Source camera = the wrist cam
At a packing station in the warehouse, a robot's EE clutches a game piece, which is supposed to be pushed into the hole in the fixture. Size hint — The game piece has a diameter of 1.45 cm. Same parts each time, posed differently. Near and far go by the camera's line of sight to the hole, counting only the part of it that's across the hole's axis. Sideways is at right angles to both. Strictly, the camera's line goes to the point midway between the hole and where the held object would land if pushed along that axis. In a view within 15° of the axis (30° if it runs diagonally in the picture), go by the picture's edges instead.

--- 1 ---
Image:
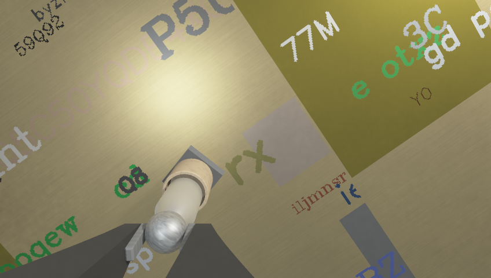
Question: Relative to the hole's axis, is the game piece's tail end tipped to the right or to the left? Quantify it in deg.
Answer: 0.0°

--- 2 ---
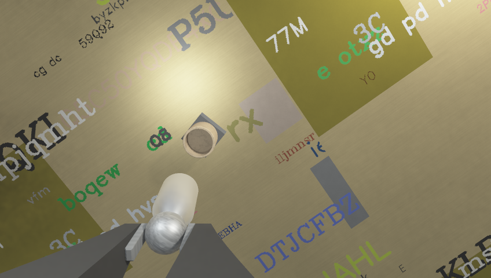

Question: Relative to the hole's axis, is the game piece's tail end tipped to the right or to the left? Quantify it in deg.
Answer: right, 3.0°
